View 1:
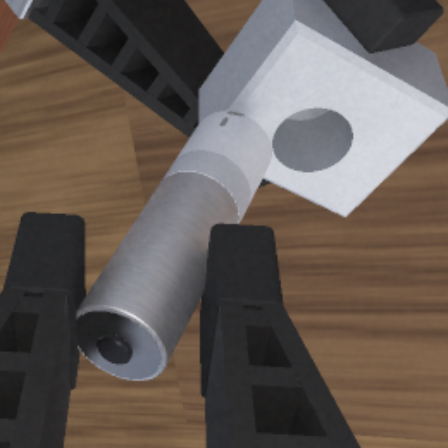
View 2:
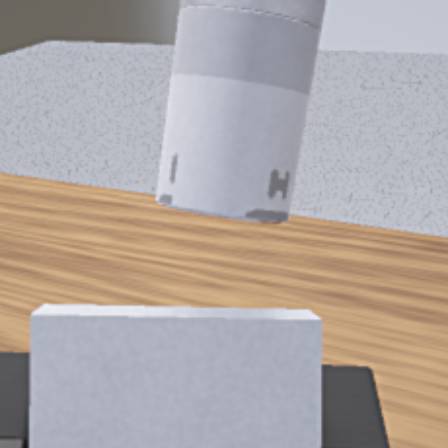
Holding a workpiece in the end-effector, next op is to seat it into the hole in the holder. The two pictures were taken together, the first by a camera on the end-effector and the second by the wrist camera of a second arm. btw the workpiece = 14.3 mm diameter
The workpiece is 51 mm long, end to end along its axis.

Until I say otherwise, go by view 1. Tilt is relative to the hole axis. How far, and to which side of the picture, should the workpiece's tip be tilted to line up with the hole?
19° to the left
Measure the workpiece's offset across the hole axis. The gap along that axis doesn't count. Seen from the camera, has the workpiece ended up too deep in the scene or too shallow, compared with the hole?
Too shallow
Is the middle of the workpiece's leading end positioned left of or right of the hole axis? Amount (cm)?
Left, 1.42 cm
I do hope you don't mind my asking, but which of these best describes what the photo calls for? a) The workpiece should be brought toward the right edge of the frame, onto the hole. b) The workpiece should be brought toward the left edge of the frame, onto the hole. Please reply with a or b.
a
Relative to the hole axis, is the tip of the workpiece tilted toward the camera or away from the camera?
Away
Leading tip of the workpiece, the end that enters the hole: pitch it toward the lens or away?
Toward the lens
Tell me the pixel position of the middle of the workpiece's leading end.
[233, 146]
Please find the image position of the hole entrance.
[312, 141]
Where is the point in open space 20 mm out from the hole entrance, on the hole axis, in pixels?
[323, 214]
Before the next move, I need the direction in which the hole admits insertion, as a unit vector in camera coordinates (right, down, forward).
[0.03, -0.77, 0.64]
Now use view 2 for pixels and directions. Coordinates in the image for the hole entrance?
[192, 329]
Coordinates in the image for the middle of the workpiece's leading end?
[221, 213]
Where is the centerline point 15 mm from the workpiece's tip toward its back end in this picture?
[244, 61]
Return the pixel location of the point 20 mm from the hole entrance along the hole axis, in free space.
[194, 170]
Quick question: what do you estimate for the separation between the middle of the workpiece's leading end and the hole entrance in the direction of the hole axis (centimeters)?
0.99 cm
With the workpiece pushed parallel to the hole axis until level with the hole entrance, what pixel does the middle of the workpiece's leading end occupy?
[220, 306]
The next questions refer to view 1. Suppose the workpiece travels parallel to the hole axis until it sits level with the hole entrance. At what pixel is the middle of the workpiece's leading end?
[231, 112]
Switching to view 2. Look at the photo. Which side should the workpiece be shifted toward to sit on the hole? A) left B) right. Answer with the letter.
A
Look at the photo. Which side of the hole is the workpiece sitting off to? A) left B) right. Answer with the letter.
B
